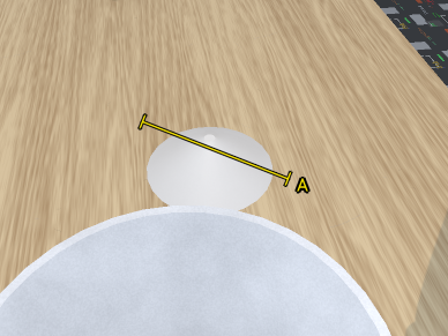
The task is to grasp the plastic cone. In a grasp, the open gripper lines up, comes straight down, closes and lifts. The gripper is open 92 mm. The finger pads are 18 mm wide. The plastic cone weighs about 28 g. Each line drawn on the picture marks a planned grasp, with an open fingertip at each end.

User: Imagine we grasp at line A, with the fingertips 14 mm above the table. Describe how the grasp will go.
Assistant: It slips out of the fingers as they lift.
